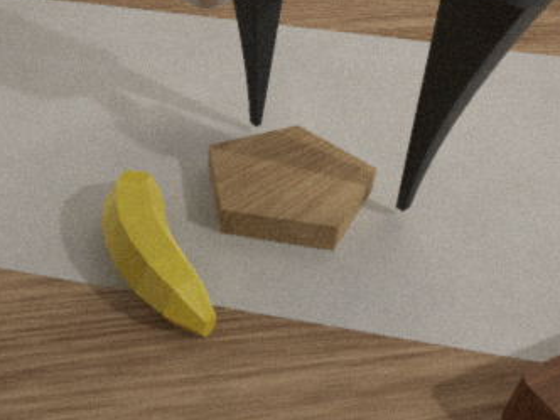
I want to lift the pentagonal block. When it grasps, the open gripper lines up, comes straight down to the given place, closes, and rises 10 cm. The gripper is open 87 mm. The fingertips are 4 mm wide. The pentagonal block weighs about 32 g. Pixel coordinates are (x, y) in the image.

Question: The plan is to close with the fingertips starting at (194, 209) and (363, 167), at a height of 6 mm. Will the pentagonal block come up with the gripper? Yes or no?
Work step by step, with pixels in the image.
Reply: Way in: clear.
The fingers overlap it by 7 mm from their tips.
Width at the pads: 71 mm
Once gripped, the pads press on it about 20° from head-on.
Weight: about 32 g
Center of mass: (286, 183), 1 mm horizontally from the middle of where it's gripped
The pads can hold that.
Answer: Yes
